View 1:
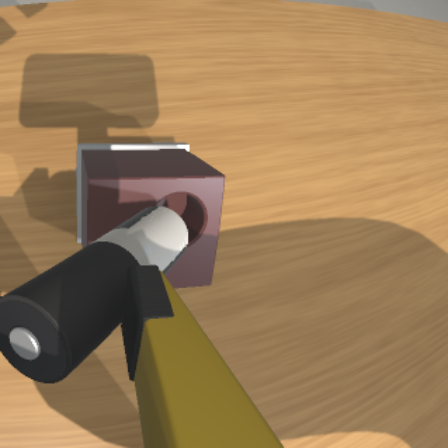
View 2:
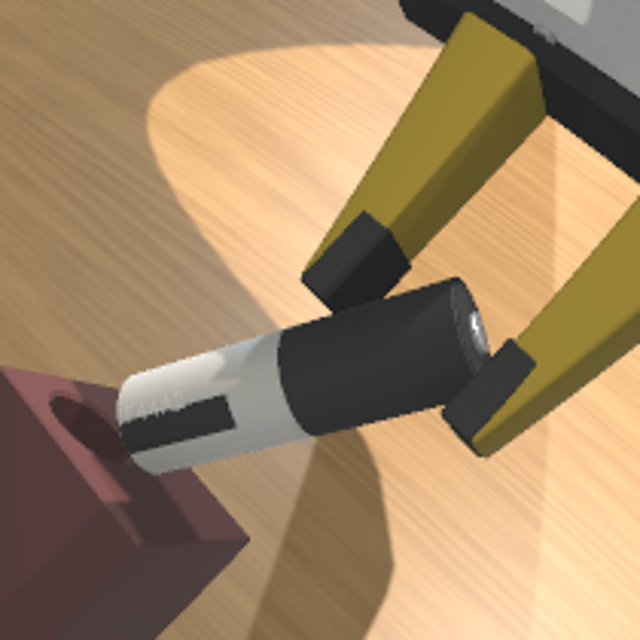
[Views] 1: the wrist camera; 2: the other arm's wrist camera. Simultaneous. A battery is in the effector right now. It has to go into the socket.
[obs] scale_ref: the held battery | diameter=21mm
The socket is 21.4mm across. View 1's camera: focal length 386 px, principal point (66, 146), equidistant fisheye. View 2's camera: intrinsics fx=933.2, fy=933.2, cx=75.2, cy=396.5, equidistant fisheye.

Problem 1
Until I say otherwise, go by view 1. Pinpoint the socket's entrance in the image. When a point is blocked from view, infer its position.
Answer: (178, 222)
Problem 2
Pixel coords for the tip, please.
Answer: (159, 235)
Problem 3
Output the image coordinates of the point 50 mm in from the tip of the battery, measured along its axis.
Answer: (81, 300)
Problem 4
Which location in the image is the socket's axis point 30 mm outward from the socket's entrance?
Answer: (204, 258)
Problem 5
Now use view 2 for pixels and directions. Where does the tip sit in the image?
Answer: (147, 424)
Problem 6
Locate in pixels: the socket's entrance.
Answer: (93, 426)
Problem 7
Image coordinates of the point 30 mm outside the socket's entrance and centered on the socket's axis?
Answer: (179, 319)
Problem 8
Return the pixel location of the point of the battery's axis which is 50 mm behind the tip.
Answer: (371, 363)
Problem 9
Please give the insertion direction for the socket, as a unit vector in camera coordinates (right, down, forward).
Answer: [-0.58, 0.74, 0.35]
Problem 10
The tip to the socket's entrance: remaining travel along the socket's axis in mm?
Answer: 9.4 mm
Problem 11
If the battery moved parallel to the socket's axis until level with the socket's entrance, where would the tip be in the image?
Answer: (119, 457)
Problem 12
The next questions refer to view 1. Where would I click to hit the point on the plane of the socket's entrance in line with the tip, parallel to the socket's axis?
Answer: (153, 224)
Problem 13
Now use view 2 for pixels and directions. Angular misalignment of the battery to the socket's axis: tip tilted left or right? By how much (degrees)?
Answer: Left, 28°
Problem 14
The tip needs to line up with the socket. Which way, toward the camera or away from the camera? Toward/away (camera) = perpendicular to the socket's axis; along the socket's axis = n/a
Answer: Away
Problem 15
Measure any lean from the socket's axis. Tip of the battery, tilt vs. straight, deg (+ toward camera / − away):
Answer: -21°
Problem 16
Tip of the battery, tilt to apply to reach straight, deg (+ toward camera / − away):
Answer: 21°
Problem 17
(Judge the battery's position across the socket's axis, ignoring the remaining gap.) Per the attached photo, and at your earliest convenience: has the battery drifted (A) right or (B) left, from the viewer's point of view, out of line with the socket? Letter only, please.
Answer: A
